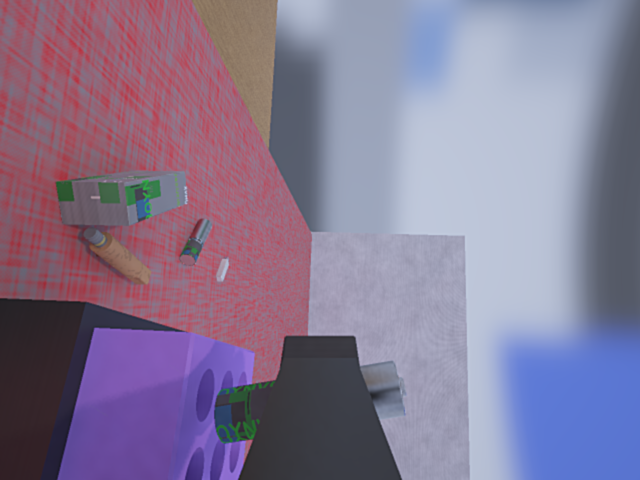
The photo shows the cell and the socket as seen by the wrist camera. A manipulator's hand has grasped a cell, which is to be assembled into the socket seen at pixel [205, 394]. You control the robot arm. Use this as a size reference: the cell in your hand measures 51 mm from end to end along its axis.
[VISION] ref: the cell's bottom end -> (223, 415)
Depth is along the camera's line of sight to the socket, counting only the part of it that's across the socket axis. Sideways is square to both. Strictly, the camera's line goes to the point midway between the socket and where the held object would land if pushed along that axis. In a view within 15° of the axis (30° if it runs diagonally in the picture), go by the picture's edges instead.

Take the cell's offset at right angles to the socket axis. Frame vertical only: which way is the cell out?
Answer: Toward the bottom

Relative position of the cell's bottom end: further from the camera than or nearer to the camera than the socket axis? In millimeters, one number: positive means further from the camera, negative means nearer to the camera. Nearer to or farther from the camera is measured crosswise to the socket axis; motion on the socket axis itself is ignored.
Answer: -7.1

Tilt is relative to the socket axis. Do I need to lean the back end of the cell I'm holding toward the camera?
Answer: No.

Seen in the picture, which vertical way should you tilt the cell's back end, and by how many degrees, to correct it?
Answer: Down, 11°

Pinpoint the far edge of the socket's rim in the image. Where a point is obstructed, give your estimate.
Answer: (213, 395)

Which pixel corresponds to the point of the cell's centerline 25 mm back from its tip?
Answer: (309, 401)

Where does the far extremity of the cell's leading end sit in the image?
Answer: (232, 415)

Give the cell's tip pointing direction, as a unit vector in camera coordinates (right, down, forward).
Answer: [-0.98, 0.19, 0.09]

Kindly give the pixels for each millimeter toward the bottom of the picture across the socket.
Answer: 3.6

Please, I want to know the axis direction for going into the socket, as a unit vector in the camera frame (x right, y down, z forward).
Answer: [-1.00, -0.03, 0.07]

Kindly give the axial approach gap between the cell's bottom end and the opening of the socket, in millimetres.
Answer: 8.4 mm

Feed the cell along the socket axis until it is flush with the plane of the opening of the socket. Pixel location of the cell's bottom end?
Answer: (194, 413)
